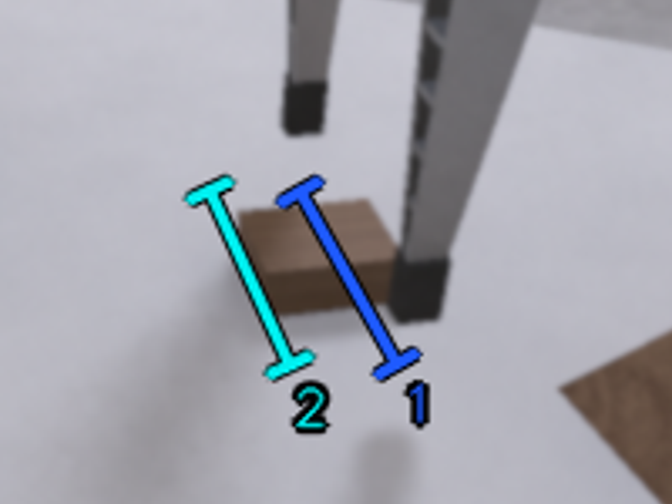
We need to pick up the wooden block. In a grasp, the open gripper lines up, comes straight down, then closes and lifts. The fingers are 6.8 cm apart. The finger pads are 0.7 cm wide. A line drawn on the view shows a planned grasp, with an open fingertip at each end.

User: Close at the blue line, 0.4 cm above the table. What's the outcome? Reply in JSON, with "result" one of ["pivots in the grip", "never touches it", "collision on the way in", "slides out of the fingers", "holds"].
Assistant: {"result": "holds"}
